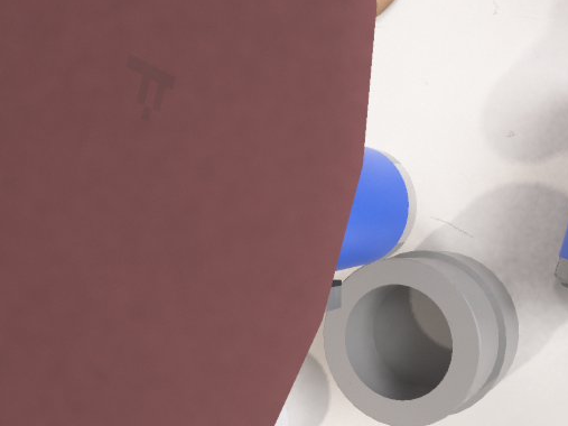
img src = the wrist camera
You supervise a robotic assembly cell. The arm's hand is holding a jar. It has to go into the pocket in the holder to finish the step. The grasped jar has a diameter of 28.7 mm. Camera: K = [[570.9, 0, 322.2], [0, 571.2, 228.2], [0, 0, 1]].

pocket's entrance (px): [396, 341]
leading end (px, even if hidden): [366, 205]
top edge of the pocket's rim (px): [391, 284]
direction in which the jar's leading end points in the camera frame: [0.53, -0.05, 0.85]
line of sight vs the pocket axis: 23°
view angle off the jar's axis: 27°
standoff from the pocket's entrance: 9.8 mm
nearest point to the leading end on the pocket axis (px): [381, 347]
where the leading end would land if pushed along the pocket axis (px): [381, 208]
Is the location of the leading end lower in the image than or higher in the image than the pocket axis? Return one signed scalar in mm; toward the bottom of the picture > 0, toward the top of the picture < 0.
-35.2
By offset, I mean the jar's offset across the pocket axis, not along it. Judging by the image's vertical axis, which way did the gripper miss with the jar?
Up
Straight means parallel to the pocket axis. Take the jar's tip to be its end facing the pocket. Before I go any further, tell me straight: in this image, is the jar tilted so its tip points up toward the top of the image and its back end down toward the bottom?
Yes
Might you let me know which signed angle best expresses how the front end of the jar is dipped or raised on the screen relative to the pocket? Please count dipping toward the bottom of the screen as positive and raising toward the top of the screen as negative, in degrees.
-5°
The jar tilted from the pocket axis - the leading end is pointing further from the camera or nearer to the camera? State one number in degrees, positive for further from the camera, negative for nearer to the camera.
-3
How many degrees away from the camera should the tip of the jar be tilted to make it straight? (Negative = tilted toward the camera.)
3°
